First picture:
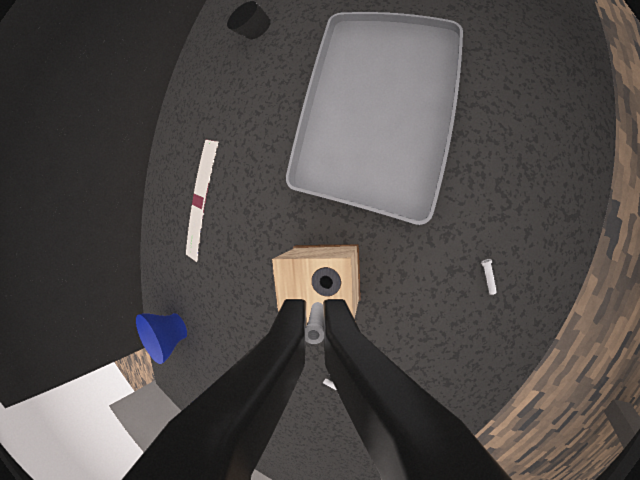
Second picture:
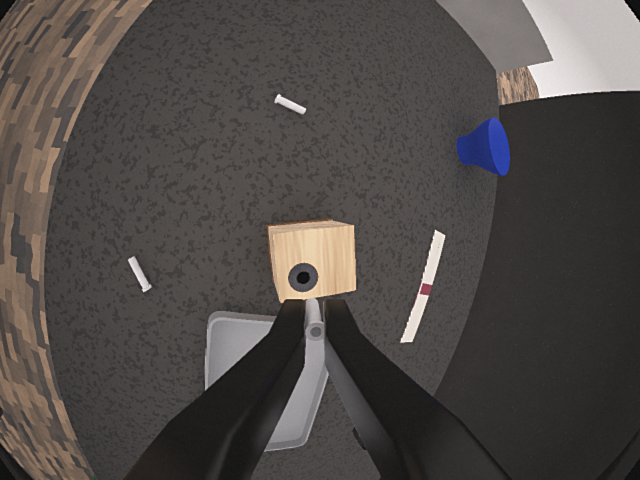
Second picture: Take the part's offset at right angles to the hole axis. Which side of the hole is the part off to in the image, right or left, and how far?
Left, 4.7 mm

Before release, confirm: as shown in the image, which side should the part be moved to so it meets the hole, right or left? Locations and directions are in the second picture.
Right

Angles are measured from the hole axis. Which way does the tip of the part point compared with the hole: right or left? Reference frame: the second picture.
Right
